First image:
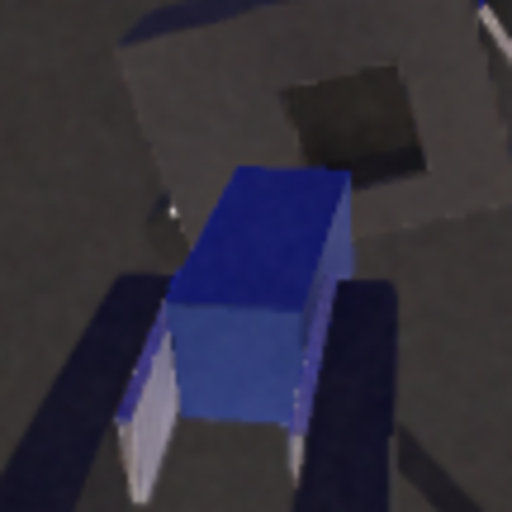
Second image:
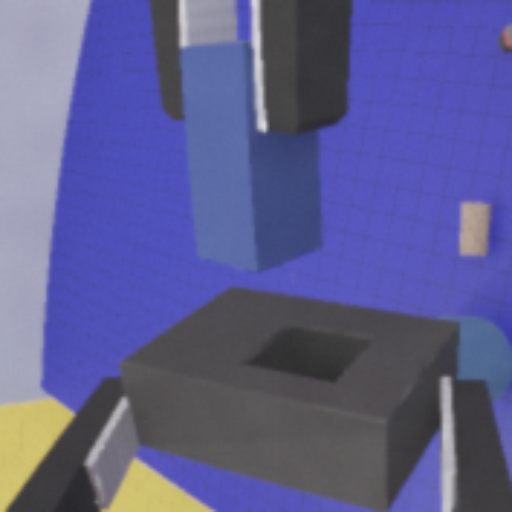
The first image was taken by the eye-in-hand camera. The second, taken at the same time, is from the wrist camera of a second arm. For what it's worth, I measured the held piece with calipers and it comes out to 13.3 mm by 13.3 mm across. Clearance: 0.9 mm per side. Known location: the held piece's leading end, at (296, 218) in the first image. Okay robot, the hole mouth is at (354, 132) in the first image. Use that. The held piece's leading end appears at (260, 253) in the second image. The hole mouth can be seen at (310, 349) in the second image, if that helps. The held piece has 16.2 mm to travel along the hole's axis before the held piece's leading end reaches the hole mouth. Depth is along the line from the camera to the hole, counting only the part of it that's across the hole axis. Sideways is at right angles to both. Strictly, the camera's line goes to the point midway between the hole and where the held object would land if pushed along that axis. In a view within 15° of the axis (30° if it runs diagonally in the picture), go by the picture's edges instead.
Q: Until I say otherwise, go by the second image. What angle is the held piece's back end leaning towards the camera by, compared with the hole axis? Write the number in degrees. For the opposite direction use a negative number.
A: -1
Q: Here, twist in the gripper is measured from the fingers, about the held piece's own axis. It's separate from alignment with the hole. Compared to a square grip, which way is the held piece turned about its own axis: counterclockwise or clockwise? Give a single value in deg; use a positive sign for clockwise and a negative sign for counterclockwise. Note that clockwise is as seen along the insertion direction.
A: 0
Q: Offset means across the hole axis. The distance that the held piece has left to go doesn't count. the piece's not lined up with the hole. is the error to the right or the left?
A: to the left
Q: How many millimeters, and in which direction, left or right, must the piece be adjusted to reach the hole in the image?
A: 7 mm, right
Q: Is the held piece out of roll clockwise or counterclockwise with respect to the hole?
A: Clockwise
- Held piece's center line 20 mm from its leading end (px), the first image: (261, 305)
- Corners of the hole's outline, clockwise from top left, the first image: (281, 92), (395, 64), (426, 171), (316, 196)
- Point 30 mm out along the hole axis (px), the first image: (322, 242)
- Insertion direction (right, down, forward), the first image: [-0.02, -0.49, 0.87]
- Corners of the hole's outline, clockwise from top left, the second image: (244, 362), (291, 323), (373, 337), (332, 380)
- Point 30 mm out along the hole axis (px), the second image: (302, 161)
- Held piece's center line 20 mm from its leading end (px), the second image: (251, 119)
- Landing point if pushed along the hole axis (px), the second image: (267, 350)
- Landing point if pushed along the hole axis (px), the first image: (315, 162)
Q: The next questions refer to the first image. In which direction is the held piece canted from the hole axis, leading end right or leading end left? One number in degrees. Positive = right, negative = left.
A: 1
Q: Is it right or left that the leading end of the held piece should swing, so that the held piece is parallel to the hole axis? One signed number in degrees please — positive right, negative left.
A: -1
